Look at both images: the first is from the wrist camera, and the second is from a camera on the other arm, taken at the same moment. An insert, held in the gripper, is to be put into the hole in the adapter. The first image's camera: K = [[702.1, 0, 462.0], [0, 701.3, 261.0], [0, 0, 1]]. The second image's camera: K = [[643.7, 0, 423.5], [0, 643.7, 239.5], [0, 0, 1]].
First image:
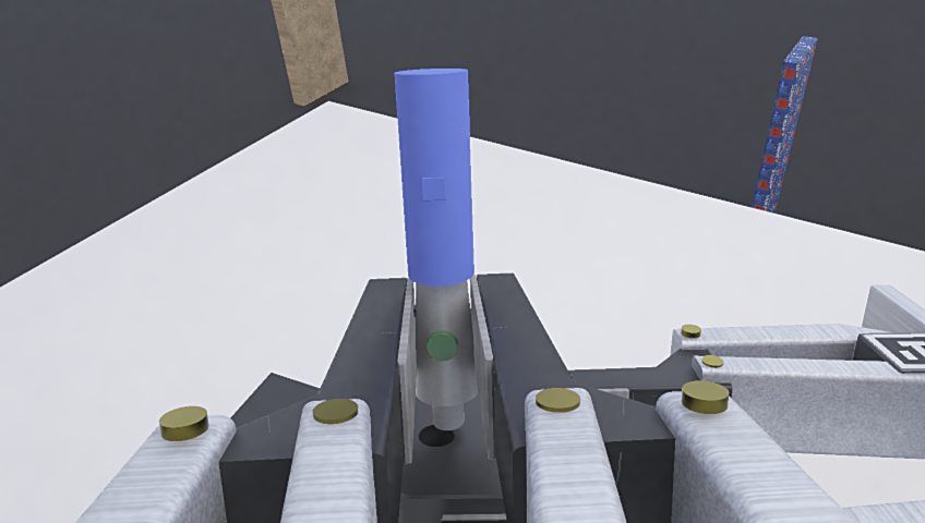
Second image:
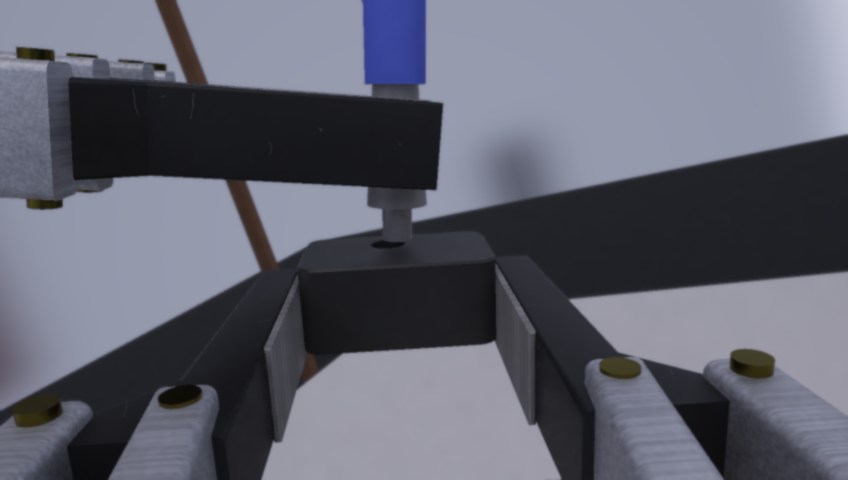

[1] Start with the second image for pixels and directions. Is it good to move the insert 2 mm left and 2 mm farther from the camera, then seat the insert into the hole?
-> Not yet. Tilt the insert's back end 2.4° left, pivoting on its tip. Then make that move, and push it straight in.
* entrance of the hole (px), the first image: x=436, y=435
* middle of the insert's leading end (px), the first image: x=448, y=422
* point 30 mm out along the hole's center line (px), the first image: x=433, y=283
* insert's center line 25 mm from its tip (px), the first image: x=442, y=295
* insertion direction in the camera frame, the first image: [0.00, 0.93, 0.37]
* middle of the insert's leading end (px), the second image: x=397, y=239
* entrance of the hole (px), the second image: x=387, y=243
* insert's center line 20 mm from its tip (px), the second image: x=396, y=134
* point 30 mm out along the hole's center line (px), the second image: x=378, y=87
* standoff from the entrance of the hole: 1 mm
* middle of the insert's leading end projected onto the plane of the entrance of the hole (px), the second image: x=397, y=246
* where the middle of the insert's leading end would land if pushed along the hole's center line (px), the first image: x=448, y=429
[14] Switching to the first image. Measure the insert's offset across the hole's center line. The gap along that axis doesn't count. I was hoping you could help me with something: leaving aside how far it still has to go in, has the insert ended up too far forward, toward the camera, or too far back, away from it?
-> back
